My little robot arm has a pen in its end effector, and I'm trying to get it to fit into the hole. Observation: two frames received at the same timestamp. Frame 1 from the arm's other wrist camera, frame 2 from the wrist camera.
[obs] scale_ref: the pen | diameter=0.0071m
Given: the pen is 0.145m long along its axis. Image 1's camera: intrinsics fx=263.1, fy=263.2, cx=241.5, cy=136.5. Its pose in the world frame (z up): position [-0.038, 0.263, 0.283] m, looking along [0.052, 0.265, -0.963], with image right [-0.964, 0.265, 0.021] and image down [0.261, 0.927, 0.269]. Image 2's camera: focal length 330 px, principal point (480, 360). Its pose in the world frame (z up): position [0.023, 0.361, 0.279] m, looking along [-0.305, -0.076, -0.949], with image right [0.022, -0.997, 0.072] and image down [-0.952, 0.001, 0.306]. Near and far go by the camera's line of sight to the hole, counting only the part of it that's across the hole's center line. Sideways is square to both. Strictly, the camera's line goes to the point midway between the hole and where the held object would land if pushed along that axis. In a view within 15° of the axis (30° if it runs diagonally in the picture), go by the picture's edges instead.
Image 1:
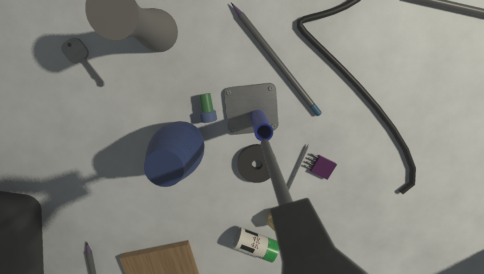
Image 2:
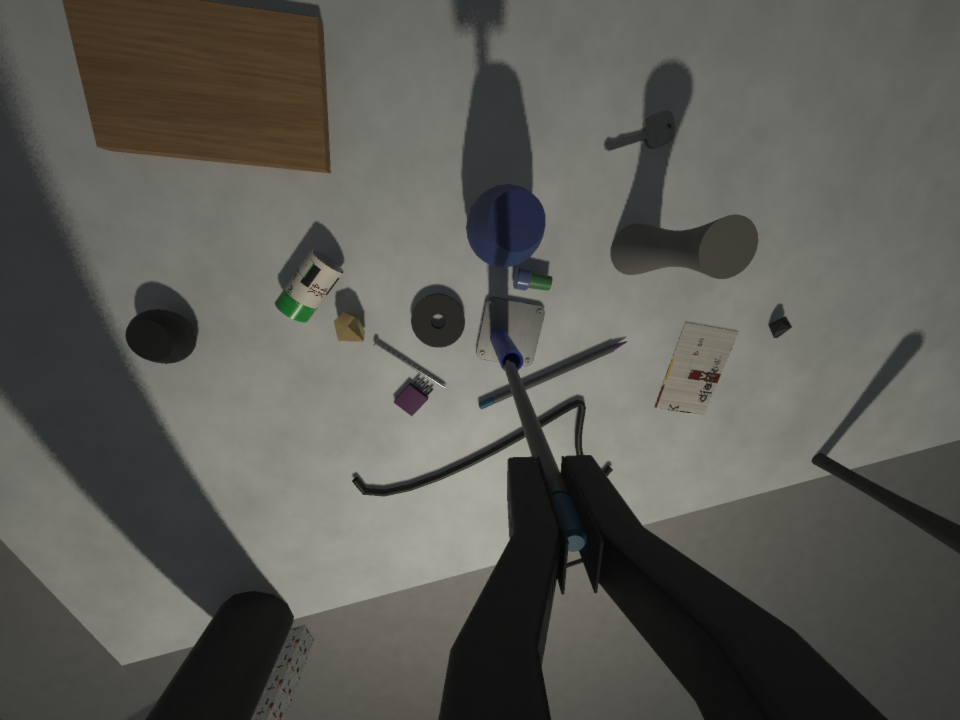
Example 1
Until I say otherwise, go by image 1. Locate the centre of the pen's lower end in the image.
(262, 138)

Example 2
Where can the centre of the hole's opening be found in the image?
(263, 132)

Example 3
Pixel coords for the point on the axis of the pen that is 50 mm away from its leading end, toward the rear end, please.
(271, 161)

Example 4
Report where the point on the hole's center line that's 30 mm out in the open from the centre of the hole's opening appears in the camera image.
(268, 142)

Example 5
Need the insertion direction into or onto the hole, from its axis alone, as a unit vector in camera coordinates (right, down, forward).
[-0.02, -0.27, 0.96]

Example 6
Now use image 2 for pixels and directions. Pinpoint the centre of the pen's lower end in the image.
(507, 360)

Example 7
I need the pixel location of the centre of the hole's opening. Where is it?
(511, 361)

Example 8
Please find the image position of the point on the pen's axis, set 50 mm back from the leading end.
(518, 389)

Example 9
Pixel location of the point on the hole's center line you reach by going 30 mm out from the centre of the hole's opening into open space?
(520, 377)

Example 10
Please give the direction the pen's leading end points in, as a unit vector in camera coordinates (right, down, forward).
[-0.03, -0.31, 0.95]

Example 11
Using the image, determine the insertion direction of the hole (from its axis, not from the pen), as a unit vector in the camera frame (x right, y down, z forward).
[-0.07, -0.31, 0.95]

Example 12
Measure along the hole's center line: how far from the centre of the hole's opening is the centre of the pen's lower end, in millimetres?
3.0 mm

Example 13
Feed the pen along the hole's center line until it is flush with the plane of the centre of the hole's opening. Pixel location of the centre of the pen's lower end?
(506, 358)

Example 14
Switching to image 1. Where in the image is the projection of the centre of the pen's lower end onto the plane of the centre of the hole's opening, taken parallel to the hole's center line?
(262, 137)

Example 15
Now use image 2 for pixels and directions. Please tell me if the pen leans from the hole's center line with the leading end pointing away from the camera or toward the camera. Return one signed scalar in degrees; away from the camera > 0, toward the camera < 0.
1

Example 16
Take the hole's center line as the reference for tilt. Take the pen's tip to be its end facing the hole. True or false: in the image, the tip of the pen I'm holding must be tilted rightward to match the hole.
False

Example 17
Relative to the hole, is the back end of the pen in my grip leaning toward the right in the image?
No

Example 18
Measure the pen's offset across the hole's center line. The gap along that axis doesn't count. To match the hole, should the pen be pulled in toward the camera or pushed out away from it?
Pushed out

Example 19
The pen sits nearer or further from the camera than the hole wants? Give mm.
Nearer, 3.5 mm.
